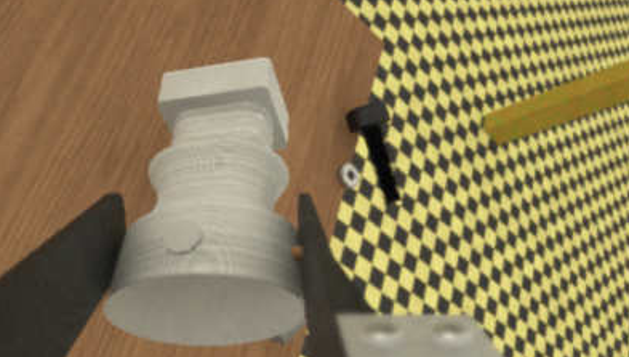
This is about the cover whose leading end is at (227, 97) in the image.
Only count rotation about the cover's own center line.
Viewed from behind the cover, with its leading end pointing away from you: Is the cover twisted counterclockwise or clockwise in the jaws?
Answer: counterclockwise
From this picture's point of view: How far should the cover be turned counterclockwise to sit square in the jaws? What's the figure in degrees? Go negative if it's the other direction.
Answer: -14
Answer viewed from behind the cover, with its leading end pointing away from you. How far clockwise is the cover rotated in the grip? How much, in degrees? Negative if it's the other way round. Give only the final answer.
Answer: -14
